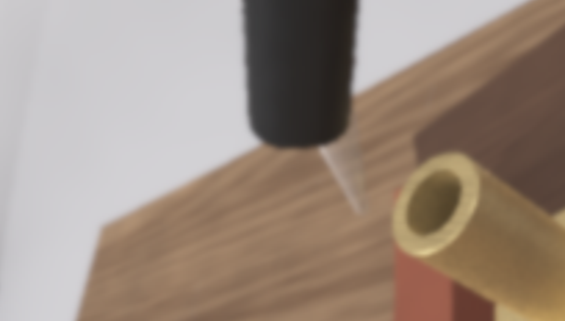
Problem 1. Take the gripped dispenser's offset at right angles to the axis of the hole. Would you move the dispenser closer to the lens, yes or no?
Yes
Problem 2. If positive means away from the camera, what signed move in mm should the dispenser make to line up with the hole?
-11.2 mm
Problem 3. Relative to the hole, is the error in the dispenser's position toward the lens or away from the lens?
Away from the lens
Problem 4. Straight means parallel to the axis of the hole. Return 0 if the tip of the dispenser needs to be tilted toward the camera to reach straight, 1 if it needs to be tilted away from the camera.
0
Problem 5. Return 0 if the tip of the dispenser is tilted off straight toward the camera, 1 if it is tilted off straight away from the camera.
1
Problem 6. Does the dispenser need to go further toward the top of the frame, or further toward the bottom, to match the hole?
Further toward the top
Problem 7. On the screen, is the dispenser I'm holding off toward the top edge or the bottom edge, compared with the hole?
bottom
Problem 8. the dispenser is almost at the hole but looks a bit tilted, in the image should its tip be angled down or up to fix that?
its tip should be angled up.
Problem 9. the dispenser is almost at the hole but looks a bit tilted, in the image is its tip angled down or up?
its tip is angled down.
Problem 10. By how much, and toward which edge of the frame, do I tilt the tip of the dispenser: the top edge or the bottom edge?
21.7° toward the top edge
